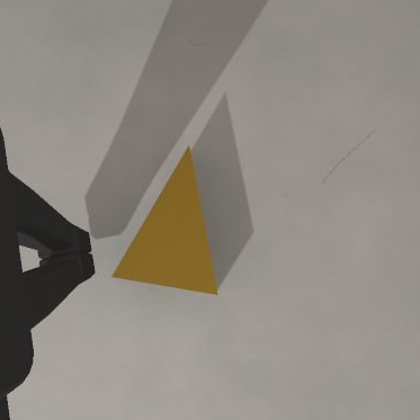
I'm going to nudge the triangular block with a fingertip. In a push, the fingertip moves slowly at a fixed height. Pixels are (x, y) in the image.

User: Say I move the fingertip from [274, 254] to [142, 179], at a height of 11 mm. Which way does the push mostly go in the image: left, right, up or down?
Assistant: left

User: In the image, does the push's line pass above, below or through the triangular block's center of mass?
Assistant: Above it

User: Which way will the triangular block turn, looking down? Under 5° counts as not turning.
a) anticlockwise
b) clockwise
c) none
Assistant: a
